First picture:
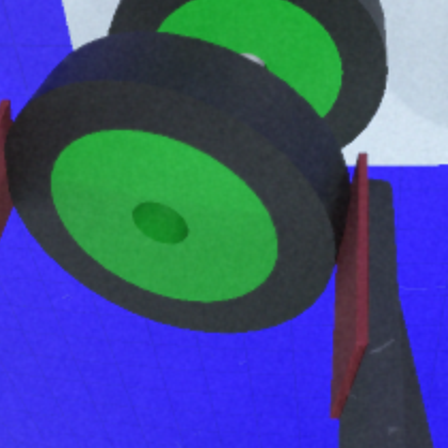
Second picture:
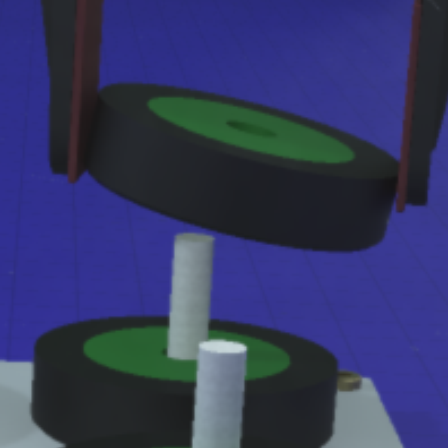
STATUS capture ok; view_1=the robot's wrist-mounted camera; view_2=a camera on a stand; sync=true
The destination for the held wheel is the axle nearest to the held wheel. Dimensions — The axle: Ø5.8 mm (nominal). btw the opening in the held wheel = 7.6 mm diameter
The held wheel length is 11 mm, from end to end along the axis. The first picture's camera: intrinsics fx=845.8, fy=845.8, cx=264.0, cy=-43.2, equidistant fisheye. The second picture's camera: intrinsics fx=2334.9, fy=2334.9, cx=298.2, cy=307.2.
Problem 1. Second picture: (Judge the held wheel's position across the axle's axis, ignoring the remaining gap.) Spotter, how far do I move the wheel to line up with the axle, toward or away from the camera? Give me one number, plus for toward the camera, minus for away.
-1.6 mm
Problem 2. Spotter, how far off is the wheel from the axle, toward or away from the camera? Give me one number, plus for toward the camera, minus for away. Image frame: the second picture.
+1.6 mm
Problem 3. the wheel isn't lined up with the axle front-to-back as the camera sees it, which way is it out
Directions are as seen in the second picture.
forward, toward the camera
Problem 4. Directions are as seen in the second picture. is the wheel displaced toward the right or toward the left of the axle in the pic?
toward the right
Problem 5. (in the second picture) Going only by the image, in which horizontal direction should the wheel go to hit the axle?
Leftward
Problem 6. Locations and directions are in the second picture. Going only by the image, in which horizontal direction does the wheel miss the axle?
Rightward
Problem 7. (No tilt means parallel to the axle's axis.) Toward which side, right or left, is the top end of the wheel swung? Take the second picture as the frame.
right
